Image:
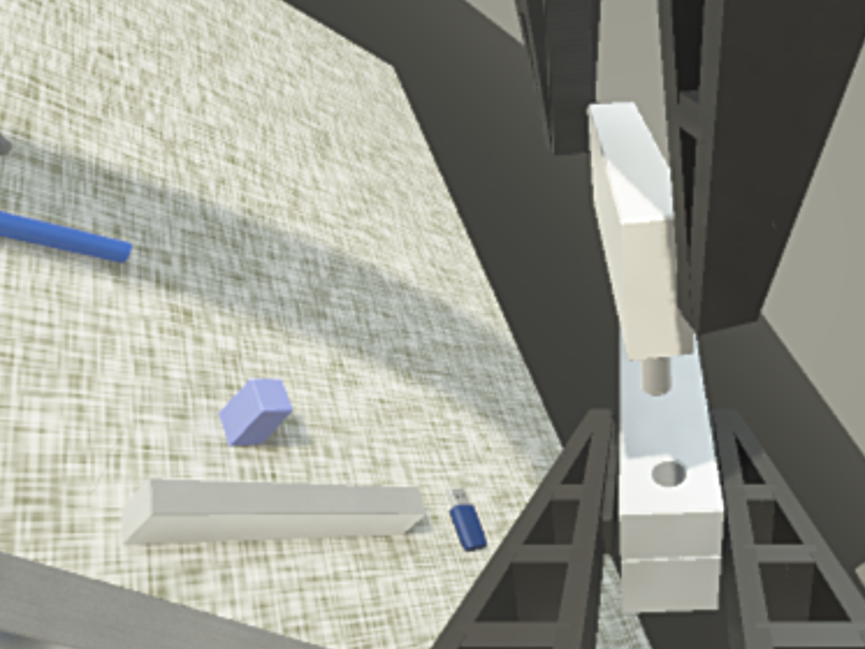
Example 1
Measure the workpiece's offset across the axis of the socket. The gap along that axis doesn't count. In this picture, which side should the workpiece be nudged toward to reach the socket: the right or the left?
It should be nudged toward the right.
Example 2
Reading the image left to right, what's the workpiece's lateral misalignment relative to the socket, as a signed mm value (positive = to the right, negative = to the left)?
-4.6 mm
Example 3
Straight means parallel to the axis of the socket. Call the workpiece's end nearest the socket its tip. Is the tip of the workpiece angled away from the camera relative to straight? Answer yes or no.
no
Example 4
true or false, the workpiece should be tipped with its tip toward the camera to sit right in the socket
false
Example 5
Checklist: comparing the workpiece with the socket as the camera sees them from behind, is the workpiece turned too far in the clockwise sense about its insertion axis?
No
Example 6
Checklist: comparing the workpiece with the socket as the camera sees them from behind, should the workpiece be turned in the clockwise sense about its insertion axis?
Yes
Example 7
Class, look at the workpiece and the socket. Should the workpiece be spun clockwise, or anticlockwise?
clockwise
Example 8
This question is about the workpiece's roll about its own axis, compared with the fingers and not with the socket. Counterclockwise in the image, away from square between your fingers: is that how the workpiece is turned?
No
